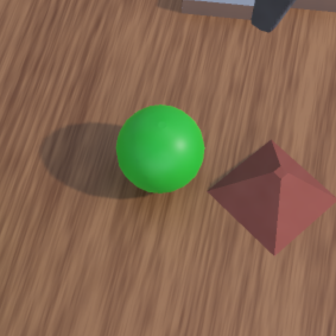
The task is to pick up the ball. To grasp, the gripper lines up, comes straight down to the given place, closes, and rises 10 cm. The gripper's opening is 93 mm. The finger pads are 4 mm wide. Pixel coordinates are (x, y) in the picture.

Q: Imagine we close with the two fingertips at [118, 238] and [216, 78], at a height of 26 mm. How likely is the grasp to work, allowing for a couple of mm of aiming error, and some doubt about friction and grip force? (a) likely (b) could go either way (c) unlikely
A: b
